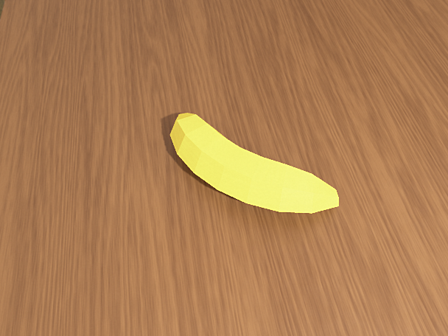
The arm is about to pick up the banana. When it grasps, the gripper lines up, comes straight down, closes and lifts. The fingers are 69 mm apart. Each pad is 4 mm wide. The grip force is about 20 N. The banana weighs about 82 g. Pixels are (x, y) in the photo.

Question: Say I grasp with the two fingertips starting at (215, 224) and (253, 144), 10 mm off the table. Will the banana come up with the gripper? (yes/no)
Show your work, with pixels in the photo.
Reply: Way in: clear.
The fingers overlap it by 22 mm from their tips.
Width at the pads: 37 mm
Once gripped, the pads press on it about 15° from head-on.
Weight: about 82 g
Center of mass: (238, 166), 2 mm horizontally from the middle of where it's gripped
The pads can hold that.
Answer: yes
